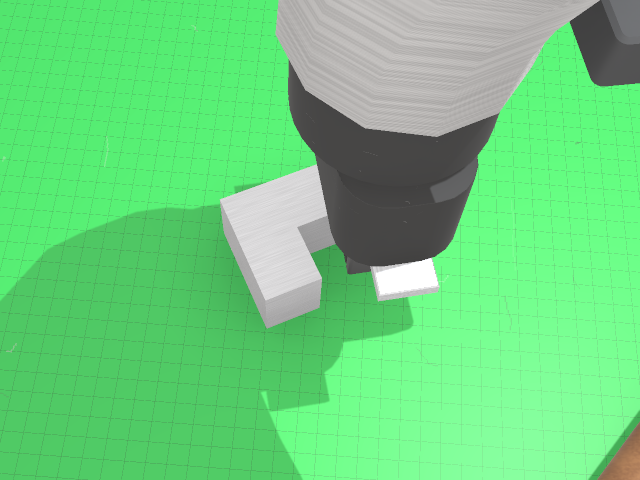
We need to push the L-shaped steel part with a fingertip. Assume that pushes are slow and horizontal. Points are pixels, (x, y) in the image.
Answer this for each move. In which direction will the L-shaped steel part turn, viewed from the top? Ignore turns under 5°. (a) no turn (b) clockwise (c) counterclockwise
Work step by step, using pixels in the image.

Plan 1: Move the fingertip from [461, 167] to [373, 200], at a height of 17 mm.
Center of mass: [302, 228]
The line of the push goes through the center of mass.
That leaves almost no lever to turn it.
Answer: a
